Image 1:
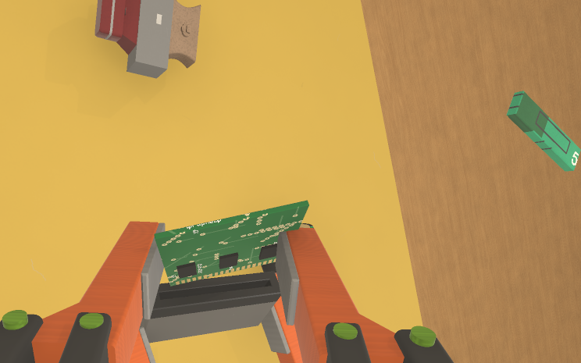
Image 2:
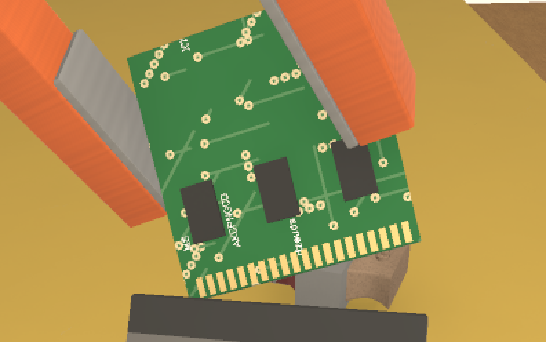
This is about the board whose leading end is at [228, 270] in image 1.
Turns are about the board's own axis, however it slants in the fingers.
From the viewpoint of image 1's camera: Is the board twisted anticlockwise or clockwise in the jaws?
Anticlockwise
